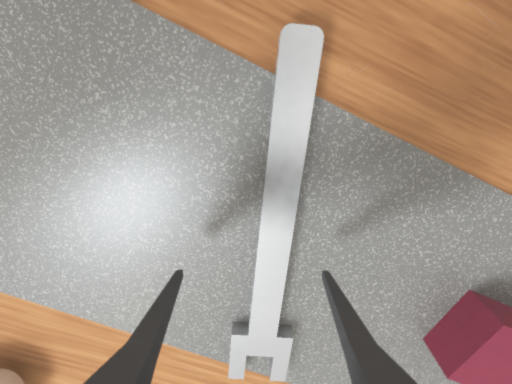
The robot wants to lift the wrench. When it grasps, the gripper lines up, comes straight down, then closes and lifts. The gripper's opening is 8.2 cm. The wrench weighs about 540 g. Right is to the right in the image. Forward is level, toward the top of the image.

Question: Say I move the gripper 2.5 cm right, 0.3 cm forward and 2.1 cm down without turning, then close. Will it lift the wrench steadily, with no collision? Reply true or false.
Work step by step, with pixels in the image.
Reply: Open fingertips: (228, 248) and (353, 249)
Their height above the table: 0.5 cm
Way in: clear.
The fingers overlap it by 0.7 cm from their tips.
Width at the pads: 2.1 cm
Once gripped, the pads press on it about 5° from head-on.
Weight: about 540 g
Center of mass: (271, 257), 0.7 cm horizontally from the middle of where it's gripped
The pads can hold that.
Answer: true
